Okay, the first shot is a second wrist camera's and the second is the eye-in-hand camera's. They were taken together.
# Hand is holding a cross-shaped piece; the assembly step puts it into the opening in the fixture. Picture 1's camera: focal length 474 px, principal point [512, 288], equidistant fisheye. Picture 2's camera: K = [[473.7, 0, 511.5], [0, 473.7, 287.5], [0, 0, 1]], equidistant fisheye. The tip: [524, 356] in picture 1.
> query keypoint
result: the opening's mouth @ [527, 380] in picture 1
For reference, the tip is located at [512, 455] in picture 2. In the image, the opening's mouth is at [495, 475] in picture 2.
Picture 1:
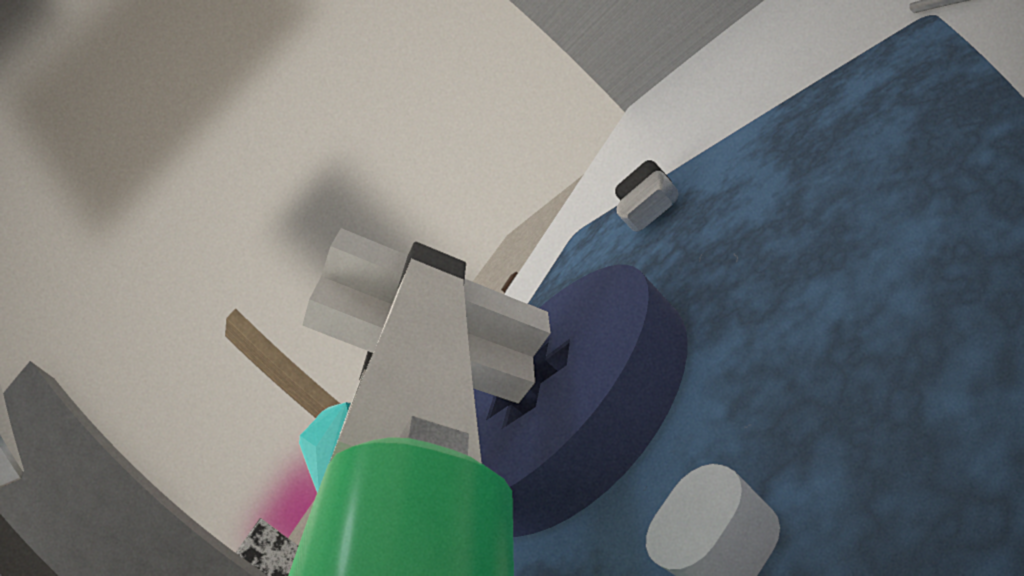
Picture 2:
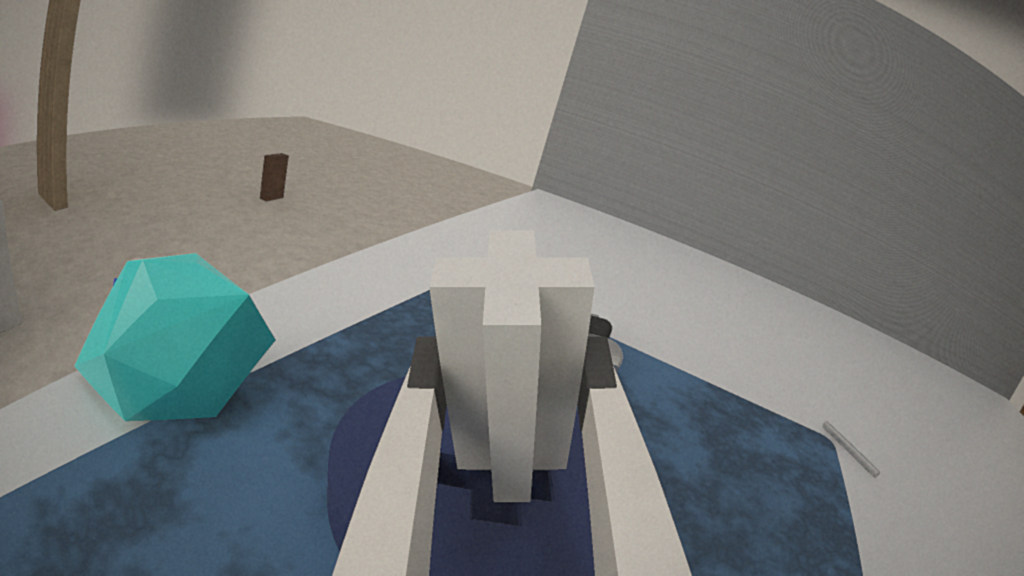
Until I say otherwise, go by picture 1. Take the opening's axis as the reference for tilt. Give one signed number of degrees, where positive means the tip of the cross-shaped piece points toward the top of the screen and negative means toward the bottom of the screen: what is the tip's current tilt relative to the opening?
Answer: 21

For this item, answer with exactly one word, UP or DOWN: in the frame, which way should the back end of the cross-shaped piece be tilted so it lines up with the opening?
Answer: UP

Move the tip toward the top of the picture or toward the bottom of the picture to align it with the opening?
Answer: Down

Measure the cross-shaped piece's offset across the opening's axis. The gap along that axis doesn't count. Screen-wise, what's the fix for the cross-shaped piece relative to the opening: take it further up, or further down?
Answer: Take it further down on the screen.

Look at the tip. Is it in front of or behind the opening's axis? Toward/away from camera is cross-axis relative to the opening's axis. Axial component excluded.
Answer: Behind

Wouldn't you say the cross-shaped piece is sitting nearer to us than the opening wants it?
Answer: No

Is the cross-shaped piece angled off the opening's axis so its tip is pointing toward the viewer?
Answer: No

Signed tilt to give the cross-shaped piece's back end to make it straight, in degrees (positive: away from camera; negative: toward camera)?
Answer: +3°
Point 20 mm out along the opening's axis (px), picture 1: [492, 350]
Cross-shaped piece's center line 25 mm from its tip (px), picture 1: [468, 336]
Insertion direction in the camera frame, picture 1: [0.71, 0.67, 0.21]
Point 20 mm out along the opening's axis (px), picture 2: [509, 439]
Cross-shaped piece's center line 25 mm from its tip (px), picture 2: [512, 417]
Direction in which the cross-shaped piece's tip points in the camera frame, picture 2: [0.00, 0.79, 0.61]
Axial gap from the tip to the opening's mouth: 7.5 mm
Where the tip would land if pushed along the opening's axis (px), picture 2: [506, 468]
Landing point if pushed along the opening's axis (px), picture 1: [536, 367]

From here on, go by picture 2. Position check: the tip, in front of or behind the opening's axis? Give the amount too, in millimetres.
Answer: 6.3 mm behind

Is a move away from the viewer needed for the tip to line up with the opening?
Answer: No
